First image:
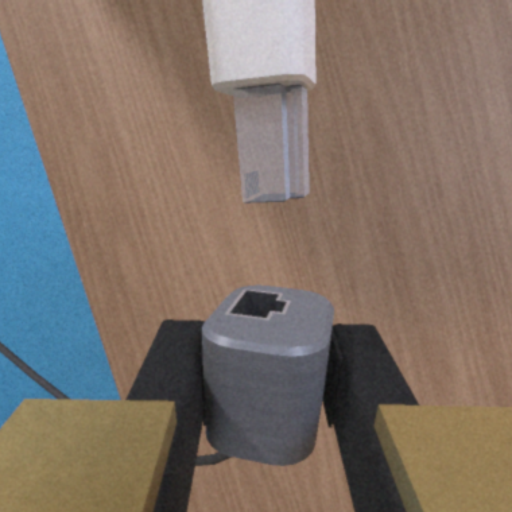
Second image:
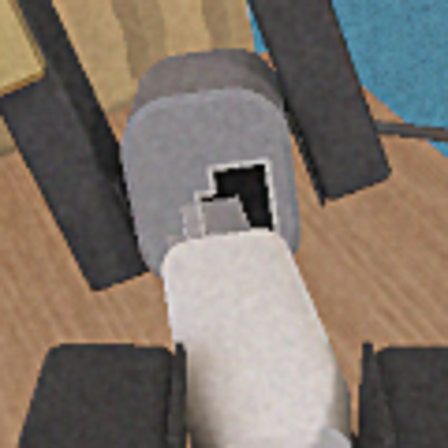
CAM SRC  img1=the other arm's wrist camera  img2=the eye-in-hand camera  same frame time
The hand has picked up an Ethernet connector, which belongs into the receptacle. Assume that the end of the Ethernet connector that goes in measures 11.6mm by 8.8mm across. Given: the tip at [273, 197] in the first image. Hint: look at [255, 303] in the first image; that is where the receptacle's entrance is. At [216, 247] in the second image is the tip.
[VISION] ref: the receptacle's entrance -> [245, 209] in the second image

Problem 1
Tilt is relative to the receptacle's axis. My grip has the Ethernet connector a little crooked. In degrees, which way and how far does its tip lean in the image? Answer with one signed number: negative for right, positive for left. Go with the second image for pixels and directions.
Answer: 7°

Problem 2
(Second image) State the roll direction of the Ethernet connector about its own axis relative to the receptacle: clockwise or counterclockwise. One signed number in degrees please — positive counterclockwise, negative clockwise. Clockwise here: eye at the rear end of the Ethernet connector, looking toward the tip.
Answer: -1

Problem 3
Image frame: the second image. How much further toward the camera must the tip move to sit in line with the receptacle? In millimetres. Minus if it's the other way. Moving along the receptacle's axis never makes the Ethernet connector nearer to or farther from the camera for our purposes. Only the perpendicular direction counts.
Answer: -3

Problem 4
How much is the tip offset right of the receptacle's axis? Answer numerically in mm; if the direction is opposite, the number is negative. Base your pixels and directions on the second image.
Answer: -4

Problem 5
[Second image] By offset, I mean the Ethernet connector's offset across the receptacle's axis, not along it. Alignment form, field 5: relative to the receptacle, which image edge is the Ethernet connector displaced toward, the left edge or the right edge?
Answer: Left edge
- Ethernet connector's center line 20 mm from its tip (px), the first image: [264, 48]
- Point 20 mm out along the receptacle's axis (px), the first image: [259, 195]
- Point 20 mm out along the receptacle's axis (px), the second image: [247, 270]
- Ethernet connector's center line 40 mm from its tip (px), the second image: [266, 427]
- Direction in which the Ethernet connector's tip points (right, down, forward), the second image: [-0.14, -0.48, 0.87]
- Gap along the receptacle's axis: 20 mm
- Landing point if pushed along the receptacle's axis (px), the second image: [217, 188]
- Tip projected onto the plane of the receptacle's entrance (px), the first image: [267, 312]

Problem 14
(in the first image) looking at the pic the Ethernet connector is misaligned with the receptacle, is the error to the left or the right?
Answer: to the right

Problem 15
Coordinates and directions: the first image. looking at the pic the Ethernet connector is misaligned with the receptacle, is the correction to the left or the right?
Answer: to the left
